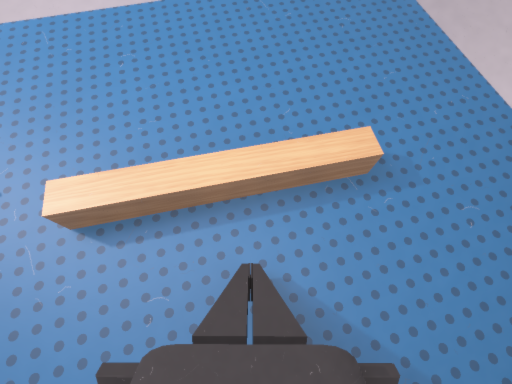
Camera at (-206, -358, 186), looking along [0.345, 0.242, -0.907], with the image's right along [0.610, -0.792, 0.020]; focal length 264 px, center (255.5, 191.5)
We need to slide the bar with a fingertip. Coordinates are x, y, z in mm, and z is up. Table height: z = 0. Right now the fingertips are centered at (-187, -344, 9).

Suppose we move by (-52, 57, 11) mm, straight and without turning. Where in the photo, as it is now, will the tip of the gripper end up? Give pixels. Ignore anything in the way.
(119, 283)

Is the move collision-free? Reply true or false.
true
